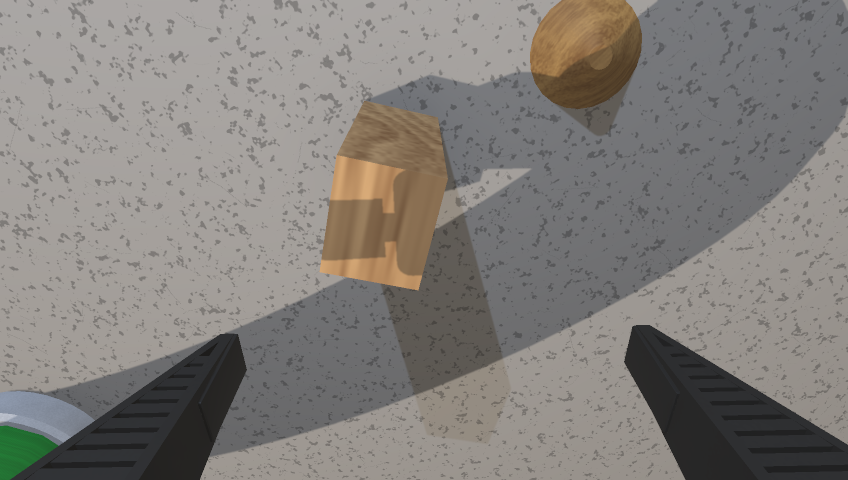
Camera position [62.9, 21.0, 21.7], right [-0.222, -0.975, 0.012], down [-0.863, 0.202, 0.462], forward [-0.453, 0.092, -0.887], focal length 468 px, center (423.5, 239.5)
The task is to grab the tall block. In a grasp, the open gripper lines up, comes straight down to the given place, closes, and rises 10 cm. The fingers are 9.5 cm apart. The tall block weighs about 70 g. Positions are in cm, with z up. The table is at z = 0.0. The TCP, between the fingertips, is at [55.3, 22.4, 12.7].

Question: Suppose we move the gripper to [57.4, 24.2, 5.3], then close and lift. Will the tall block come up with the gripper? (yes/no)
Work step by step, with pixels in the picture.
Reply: Open fingertips: [240, 182] and [497, 177]
Their height above the table: 5.3 cm
Way in: clear.
The fingers overlap it by 2.8 cm from their tips.
Width at the pads: 3.5 cm
Once gripped, the pads press on it about 5° from head-on.
Weight: about 70 g
Center of mass: [387, 182], 0.6 cm horizontally from the middle of where it's gripped
The pads can hold that.
Answer: yes
